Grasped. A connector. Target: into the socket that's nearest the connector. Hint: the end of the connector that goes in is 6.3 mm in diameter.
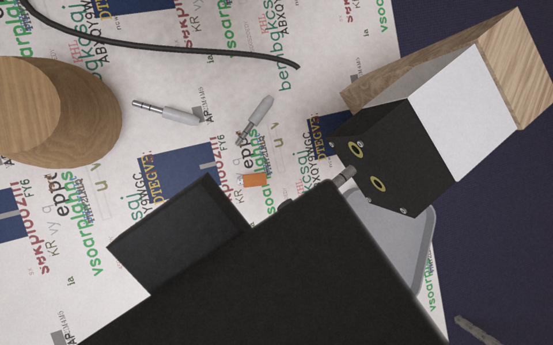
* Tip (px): [353, 168]
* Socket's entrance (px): [355, 149]
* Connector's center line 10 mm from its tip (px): [341, 178]
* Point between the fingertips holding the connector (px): [294, 214]
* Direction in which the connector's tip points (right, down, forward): [0.77, -0.61, 0.19]
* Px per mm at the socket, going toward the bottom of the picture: 1.6
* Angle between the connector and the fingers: 71 degrees
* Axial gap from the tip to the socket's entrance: 9.8 mm
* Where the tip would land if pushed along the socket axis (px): [365, 158]
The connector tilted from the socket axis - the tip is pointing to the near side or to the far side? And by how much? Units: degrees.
Far side, 2 degrees
